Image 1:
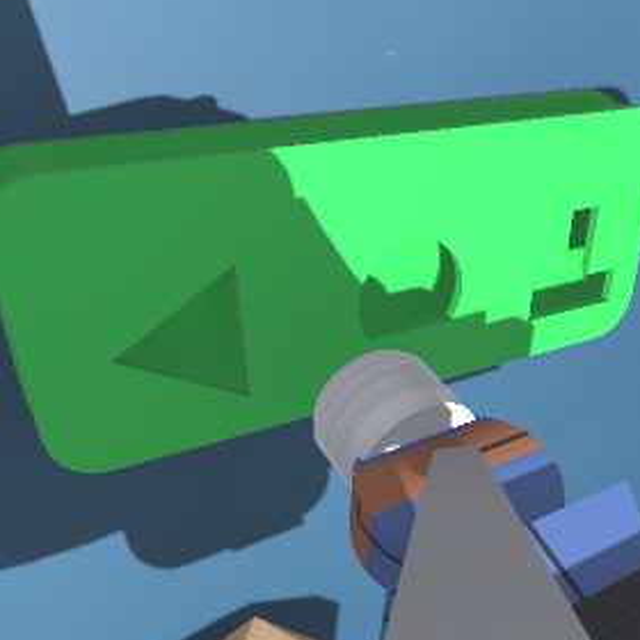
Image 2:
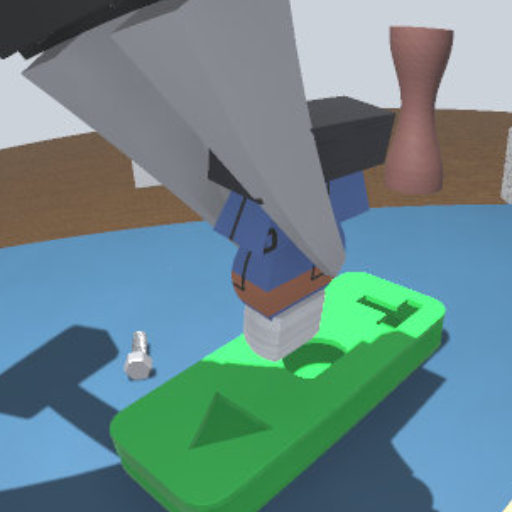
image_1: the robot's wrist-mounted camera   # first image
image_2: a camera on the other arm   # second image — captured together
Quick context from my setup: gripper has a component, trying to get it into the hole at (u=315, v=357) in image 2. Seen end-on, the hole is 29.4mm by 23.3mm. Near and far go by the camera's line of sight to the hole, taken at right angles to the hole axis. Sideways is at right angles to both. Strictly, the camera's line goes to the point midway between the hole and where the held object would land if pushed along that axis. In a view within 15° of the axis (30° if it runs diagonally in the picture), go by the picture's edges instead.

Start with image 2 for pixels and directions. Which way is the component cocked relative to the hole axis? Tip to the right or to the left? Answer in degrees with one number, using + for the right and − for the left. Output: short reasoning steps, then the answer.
Tip at (281, 339)
50 mm back along its center line: (297, 216)
If it were straight, that would be at (273, 211)
The difference has a component of 23.8 px to the right
At about 3.17 px/mm, that's 23.8 / 3.17 = 7.5 mm
Its tail end leans asin(7.5 / 50) = 9° that way, so its tip points to the left
Answer: -9

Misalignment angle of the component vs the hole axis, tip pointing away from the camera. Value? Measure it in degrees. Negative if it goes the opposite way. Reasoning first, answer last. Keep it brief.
If it were straight, the component would be seen about 55° from end-on
It's seen about 51° from end-on
Its tail end leans 55 - 51 = 4° nearer to the camera, so its tip points further from the camera
Answer: 4

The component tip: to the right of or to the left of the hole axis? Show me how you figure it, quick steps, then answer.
Tip at (281, 339), hole at (315, 357)
Gap along the axis ≈ 26.8 mm
Pushed straight in, it lands at (285, 394)
Its miss has a component of 32.2 px to the left
Scale that way ≈ 2.41 px/mm
Offset = 32.2 / 2.41 = 13.4 mm
Answer: left

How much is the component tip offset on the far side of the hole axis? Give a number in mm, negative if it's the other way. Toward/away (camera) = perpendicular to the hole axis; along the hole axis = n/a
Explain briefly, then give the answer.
Image 2: tip at (281, 339), hole at (315, 357)
Image 1: tip at (367, 399), hole at (412, 297)
Let g be the gap along the axis, d the offset away from image 2's camera, and s the offset to the right in image 2
s ≈ -13.4 mm
In image 2 it looks 6.8 mm out along the axis: 0.8 g + 0.6 d + 0.02 s = 6.8
In image 1 it looks 22.6 mm across the axis (down is positive): -1.0 d + 0.08 s = 22.6
Solving: g = 26.6 mm, d = -23.7 mm
Answer: -23.7
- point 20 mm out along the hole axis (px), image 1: (456, 332)
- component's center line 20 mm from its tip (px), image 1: (417, 460)
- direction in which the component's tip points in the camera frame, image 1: [-0.55, -0.65, 0.53]
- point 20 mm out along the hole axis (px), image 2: (314, 318)
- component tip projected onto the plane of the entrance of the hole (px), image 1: (313, 344)
